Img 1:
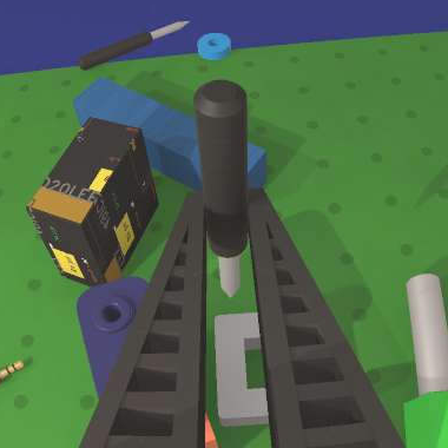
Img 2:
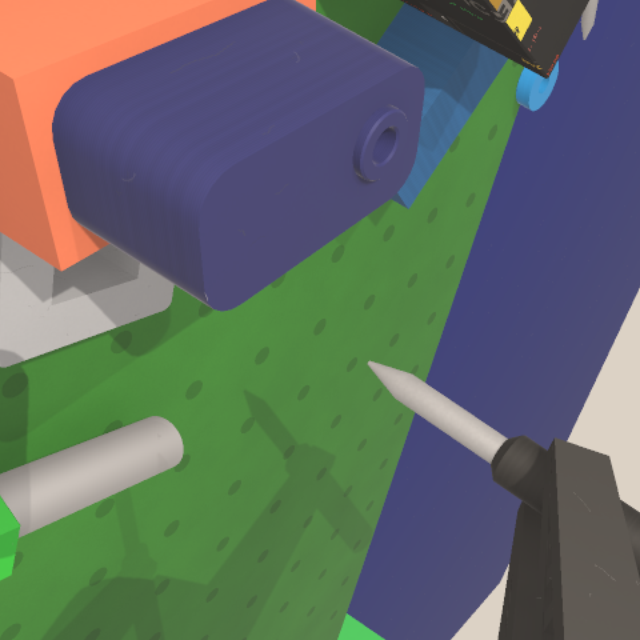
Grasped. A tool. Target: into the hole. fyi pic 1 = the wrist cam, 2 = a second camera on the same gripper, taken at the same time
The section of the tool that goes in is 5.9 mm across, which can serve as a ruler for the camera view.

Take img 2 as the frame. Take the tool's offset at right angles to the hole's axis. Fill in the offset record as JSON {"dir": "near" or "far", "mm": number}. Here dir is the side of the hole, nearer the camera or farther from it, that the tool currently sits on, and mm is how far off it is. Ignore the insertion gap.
{"dir": "far", "mm": 19.2}
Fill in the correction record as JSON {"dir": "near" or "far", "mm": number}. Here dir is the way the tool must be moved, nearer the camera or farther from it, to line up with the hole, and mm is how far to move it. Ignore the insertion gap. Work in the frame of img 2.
{"dir": "near", "mm": 19.2}
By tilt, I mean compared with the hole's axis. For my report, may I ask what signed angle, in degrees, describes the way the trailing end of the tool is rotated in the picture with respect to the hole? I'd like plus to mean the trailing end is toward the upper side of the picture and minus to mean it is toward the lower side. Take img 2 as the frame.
-2.0°
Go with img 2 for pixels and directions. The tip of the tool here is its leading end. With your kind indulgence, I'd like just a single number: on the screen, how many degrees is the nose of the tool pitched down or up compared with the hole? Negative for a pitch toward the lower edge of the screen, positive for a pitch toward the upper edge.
+2.0°
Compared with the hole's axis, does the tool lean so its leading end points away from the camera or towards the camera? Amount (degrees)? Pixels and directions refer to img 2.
1.1° away
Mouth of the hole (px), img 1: x=111, y=312
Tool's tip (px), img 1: x=231, y=296
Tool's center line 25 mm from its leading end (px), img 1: x=229, y=258
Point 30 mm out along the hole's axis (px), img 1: x=90, y=268
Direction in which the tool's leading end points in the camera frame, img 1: [0.06, 0.70, 0.71]
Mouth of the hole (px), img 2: x=386, y=146
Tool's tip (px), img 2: x=369, y=362
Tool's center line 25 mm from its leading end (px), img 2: x=469, y=431
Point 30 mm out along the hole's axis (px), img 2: x=527, y=227
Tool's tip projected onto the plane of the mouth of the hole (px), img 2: x=329, y=338
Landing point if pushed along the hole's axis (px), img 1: x=232, y=309
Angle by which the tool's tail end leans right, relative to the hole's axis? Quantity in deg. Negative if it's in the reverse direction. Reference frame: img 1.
0.7
